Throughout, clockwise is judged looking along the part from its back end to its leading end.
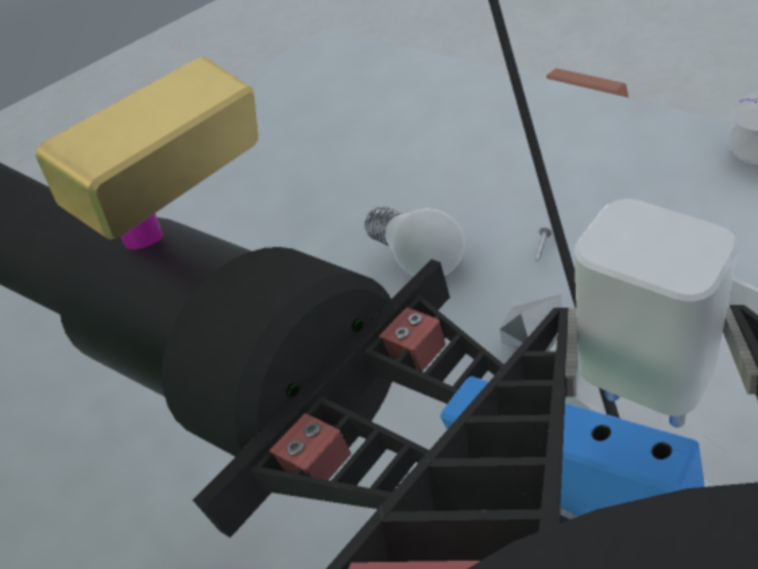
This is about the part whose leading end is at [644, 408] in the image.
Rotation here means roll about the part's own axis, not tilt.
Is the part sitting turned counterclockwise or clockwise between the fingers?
clockwise
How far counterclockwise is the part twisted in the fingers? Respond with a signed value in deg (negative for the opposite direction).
-28
